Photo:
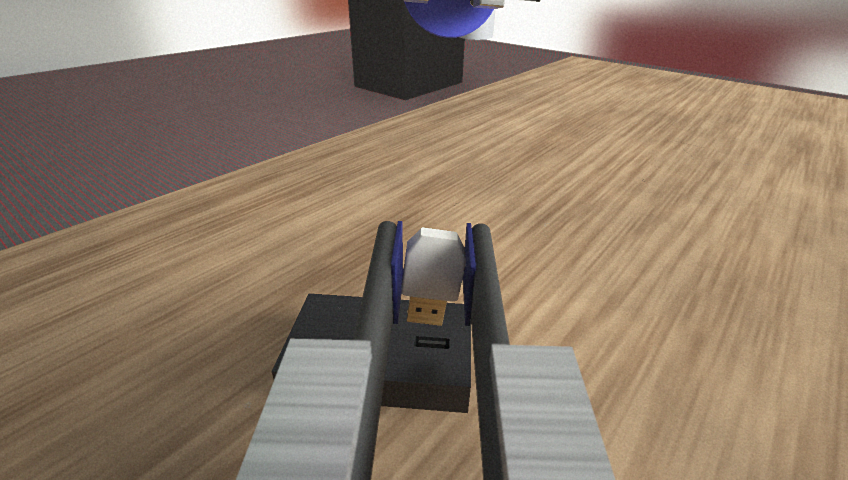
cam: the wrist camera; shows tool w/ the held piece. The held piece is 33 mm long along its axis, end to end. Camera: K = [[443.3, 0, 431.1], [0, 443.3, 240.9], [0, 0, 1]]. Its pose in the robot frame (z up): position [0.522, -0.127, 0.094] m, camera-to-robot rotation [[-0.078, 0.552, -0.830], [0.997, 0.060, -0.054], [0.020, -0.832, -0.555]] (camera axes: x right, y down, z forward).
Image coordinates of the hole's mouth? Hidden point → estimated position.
(431, 342)
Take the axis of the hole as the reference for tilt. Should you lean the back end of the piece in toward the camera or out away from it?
toward
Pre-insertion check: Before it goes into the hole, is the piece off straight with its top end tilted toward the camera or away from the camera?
Its top end is tilted 4.9° away from the camera.
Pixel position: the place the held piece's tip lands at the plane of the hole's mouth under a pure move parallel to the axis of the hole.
(424, 344)
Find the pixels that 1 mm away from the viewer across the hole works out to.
2.1
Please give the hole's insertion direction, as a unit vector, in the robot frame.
[0.00, 0.00, -1.00]
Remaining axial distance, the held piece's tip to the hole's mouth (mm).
12 mm
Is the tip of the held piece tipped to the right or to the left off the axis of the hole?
Left
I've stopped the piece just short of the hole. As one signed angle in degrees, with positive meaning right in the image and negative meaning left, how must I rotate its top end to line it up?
-7.0°
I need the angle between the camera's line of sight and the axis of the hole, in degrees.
43.5 deg
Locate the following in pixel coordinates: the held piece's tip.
(424, 319)
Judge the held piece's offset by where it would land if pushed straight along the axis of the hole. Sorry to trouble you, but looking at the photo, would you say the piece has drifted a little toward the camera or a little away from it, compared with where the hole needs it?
toward
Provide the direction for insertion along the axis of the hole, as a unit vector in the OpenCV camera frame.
[-0.02, 0.83, 0.55]
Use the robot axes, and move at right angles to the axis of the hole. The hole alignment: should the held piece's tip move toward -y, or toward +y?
+y
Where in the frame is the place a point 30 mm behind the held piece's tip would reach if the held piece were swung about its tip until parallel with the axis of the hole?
(425, 246)
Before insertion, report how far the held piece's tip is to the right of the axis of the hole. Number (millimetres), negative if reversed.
-3
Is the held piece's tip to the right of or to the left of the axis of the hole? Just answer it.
Left
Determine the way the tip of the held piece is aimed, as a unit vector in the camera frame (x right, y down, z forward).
[-0.14, 0.87, 0.48]
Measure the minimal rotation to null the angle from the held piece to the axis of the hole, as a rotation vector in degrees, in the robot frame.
[7, 5, 0]
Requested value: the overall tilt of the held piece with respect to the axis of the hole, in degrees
8.5 deg
